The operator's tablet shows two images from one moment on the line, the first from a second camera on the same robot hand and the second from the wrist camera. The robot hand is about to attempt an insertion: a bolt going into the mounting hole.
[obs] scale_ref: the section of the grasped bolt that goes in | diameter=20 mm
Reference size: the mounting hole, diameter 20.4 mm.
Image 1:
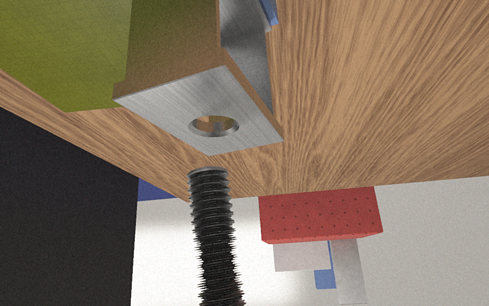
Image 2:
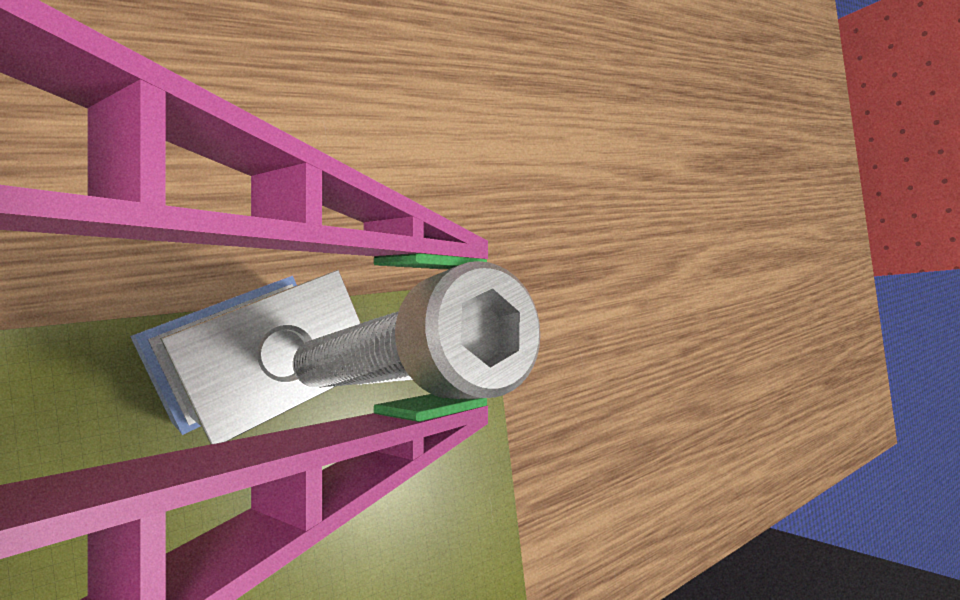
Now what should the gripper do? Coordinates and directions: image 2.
Tilt the bolt's back end 5 degrees toward the bottom of the picture, pivoting on its tip. Shift the bolt 3 mm toward the top of the picture and 7 mm to the near side. Then guide it straight in.
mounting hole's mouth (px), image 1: [213, 127]
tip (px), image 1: [207, 172]
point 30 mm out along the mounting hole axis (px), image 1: [215, 189]
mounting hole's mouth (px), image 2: [287, 353]
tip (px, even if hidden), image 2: [316, 363]
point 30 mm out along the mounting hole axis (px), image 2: [307, 354]
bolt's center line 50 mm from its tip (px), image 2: [362, 354]
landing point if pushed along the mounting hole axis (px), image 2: [301, 362]
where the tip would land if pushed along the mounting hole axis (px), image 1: [206, 132]
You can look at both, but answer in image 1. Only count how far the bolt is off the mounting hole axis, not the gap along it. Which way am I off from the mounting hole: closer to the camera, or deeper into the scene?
Deeper into the scene.
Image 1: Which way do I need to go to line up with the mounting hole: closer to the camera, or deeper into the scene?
Closer to the camera.
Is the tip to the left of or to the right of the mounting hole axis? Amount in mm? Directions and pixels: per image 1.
left, 4 mm
